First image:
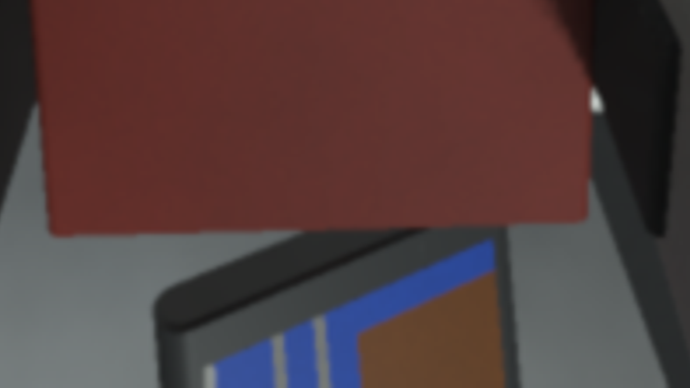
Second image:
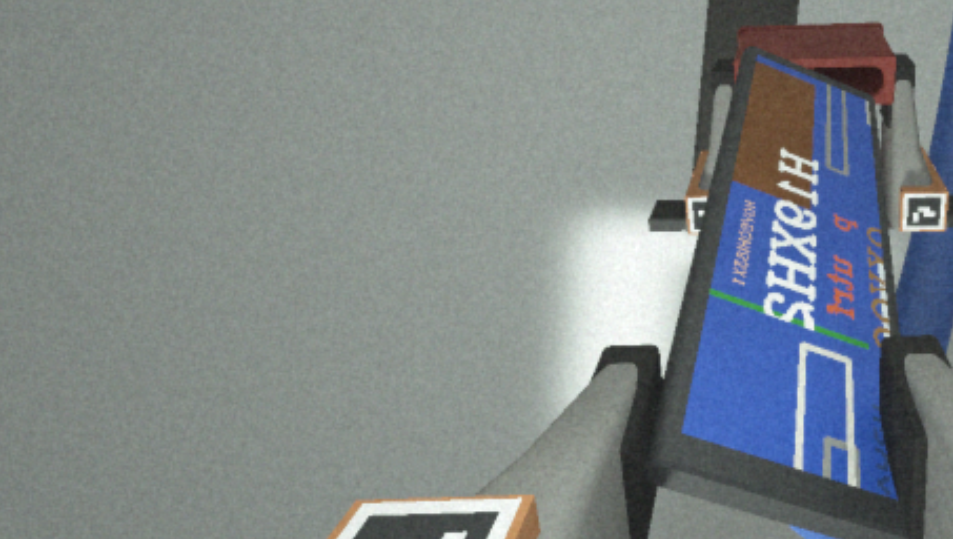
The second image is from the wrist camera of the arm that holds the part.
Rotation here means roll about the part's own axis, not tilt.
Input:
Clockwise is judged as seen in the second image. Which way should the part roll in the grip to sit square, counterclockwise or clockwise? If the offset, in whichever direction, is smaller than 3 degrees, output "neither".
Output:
counterclockwise
